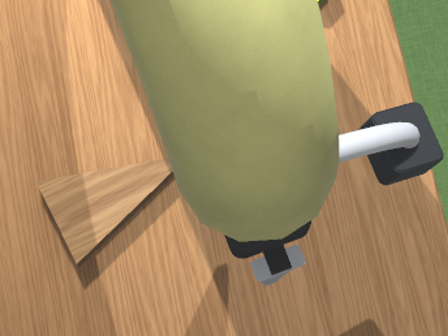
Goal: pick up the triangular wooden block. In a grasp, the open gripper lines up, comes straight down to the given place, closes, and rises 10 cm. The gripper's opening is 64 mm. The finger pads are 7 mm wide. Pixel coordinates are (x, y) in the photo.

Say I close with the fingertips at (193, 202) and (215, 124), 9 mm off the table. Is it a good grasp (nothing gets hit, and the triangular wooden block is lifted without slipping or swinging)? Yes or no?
No
